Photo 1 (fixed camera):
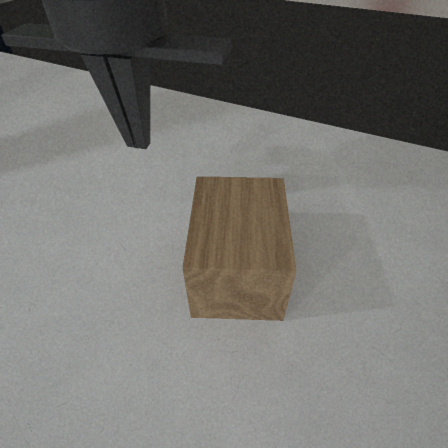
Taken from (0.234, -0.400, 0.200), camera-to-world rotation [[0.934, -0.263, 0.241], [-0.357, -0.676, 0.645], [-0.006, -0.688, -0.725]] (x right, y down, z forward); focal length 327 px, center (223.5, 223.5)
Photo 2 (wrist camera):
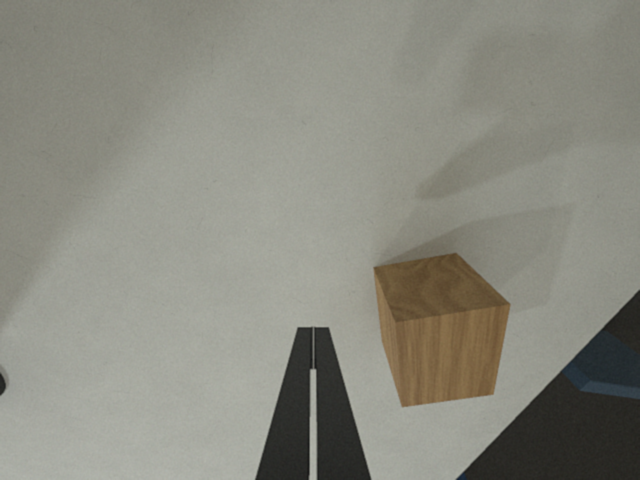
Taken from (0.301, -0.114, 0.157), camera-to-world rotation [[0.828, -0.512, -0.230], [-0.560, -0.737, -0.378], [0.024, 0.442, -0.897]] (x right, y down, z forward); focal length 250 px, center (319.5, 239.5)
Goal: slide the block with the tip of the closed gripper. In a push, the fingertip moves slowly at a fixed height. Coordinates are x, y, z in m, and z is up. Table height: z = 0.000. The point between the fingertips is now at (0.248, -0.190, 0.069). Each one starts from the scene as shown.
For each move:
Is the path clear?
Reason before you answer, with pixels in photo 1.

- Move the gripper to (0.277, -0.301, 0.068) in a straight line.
Path of the gripper's tip: (138, 146) to (234, 248)
Height above the table: 0.069 m to 0.068 m
Nothing is in the way.
Answer: Yes

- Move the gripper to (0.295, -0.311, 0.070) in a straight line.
Path of the gripper's tip: (138, 146) to (276, 250)
Height above the table: 0.069 m to 0.070 m
Nothing is in the way.
Answer: Yes
